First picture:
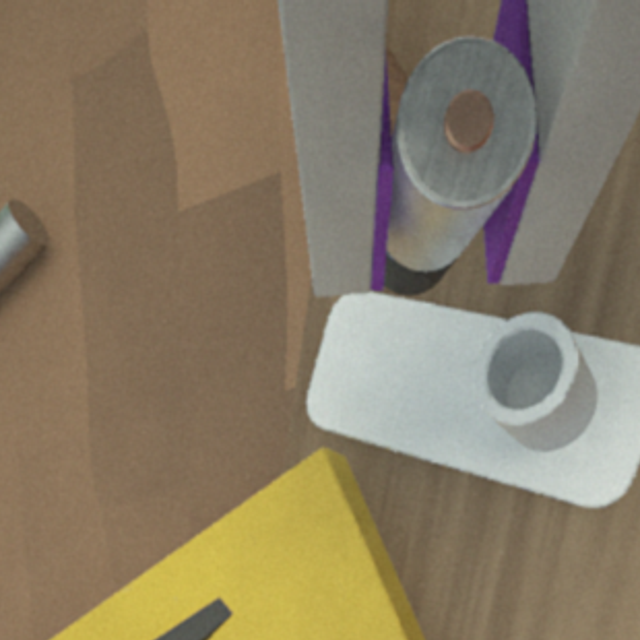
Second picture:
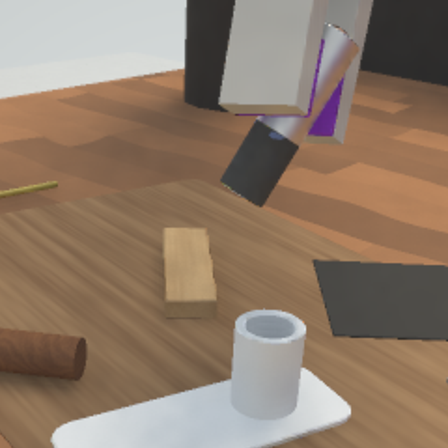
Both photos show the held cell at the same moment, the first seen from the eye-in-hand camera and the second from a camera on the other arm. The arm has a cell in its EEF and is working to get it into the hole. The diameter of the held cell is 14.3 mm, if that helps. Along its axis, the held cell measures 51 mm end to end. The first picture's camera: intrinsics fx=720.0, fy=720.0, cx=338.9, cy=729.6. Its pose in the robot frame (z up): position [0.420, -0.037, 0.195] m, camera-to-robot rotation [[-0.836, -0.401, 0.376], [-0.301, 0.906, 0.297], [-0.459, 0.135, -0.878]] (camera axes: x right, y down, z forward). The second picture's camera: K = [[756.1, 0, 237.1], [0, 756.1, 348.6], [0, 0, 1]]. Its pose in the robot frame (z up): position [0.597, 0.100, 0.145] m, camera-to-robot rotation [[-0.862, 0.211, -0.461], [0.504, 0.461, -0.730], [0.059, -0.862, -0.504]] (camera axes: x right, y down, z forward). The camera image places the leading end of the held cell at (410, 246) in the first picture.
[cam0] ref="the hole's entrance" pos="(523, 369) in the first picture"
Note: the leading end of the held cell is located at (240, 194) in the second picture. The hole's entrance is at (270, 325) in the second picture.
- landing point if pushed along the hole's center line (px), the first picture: (483, 335)

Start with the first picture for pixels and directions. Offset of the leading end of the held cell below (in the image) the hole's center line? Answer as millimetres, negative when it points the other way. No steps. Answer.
-8

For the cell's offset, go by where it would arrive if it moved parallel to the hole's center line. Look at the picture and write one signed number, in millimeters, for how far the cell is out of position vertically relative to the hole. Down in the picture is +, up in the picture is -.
-8 mm
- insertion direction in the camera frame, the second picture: [-0.06, 0.86, 0.50]
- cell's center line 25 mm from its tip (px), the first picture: (432, 200)
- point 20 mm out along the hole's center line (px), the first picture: (498, 337)
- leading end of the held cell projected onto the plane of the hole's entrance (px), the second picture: (232, 325)
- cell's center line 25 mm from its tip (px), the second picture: (288, 116)

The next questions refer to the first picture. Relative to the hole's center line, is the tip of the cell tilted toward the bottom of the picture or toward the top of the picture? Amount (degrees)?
13° up

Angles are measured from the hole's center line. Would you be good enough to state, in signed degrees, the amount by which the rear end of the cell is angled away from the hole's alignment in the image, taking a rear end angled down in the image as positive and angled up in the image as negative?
+13°

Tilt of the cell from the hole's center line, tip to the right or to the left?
left
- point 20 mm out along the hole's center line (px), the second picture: (275, 267)
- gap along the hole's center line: 43 mm

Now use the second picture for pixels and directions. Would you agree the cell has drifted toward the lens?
Yes

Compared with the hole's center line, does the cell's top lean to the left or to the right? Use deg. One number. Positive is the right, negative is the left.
+28

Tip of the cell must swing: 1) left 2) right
2

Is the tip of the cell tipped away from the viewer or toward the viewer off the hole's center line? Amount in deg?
16° toward

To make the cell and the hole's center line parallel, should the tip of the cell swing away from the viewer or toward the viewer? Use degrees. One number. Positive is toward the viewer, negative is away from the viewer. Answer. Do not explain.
-16
